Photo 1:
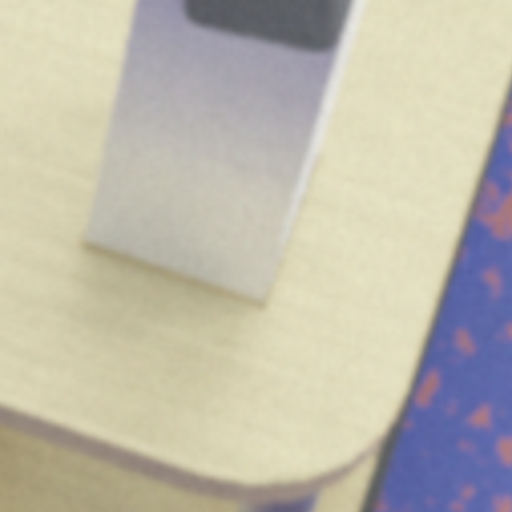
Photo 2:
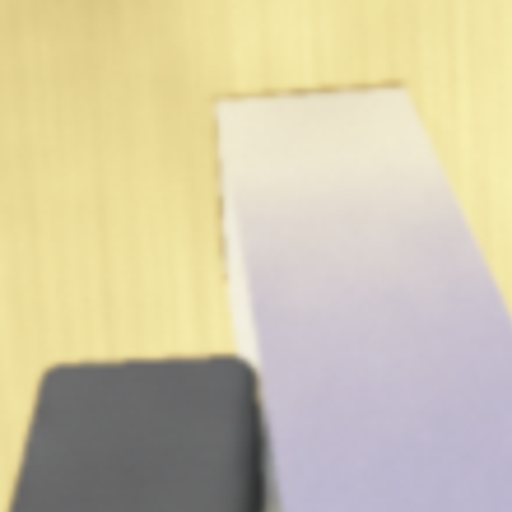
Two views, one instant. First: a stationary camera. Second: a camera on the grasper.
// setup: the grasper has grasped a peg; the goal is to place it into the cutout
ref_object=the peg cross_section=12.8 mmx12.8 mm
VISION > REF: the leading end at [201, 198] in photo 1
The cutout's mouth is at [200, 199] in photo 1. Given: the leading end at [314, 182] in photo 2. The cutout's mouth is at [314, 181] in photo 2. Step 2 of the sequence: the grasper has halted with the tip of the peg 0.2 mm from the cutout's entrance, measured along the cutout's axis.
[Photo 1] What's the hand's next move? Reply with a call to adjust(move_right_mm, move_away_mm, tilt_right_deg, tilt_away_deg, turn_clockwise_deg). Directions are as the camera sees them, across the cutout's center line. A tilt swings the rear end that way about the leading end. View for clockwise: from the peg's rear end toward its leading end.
adjust(0.0, 0.0, 0, 0, 0)
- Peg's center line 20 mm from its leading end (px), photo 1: [240, 45]
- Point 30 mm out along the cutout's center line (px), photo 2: [360, 336]
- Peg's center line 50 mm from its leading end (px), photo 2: [400, 485]
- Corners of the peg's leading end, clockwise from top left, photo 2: [224, 106], [395, 93], [403, 256], [234, 270]
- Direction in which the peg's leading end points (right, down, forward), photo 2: [-0.12, -0.16, 0.98]
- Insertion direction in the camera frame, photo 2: [-0.13, -0.16, 0.98]
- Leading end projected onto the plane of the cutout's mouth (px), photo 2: [314, 181]
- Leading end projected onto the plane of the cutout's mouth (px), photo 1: [201, 199]

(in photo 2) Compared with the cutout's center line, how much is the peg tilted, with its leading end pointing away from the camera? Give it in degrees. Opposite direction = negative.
0
